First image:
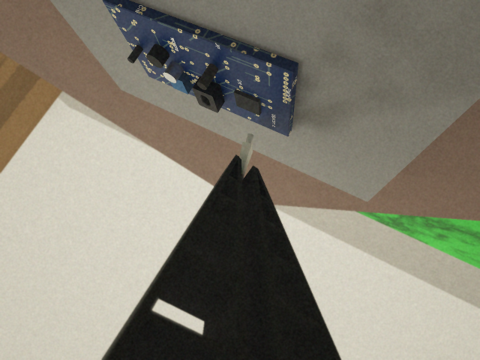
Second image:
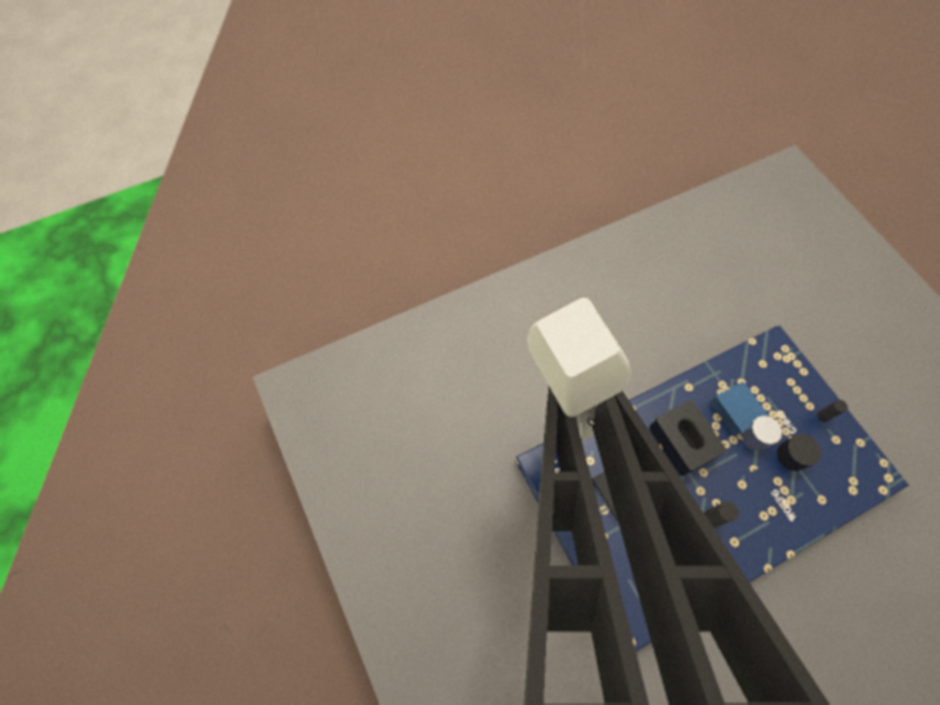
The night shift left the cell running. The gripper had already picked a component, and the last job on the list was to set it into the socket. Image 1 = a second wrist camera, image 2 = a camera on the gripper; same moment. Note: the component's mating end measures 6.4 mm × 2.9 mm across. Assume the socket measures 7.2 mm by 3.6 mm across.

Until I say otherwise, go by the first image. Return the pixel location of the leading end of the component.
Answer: [250, 136]
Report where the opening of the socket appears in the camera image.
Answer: [205, 100]
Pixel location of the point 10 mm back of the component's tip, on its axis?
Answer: [244, 157]
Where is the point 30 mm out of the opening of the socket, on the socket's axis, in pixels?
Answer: [167, 161]
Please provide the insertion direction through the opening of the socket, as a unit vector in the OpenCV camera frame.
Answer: [0.47, -0.85, 0.22]
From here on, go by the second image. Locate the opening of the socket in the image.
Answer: [691, 434]
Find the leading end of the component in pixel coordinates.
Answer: [579, 423]
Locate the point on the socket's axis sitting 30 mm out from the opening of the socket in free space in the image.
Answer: [752, 382]
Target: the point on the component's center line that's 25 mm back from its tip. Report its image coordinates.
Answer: [579, 393]
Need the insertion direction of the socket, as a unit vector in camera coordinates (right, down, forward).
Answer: [-0.02, 0.42, 0.91]
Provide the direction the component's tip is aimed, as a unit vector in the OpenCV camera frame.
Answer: [0.18, 0.32, 0.93]
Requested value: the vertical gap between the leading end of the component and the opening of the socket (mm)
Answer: 1
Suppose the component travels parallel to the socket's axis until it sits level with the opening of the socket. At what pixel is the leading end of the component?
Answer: [578, 425]
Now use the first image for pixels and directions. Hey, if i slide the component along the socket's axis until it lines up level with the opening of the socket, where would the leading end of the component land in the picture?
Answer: [252, 134]
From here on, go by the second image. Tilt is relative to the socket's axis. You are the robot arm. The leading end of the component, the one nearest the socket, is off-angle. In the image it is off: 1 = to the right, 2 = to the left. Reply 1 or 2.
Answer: 1
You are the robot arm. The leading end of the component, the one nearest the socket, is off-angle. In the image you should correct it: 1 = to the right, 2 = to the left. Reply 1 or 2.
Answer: 2
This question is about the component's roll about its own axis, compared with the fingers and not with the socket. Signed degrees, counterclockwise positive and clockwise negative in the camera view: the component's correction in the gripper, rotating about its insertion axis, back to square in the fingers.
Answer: -26°
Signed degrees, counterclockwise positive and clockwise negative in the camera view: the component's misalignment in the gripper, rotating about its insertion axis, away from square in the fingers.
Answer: 26°
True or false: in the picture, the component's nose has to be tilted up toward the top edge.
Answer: False
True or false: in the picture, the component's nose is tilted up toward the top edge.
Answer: True
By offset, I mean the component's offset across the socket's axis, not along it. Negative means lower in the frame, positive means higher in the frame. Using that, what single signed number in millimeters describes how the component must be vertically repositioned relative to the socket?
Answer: -2 mm
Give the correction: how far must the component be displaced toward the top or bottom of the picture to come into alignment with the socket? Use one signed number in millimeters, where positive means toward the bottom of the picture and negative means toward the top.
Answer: +2 mm
